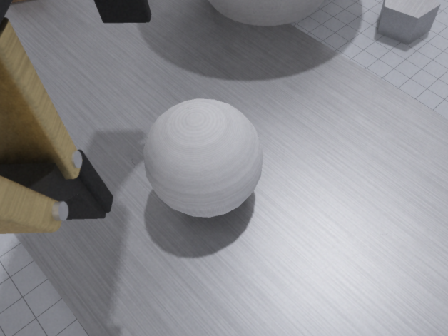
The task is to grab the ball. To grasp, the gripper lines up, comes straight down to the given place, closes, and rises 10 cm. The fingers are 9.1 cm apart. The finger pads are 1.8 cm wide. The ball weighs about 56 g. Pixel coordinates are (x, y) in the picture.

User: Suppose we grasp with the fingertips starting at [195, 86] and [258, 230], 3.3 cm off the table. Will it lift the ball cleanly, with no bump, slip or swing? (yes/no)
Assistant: yes
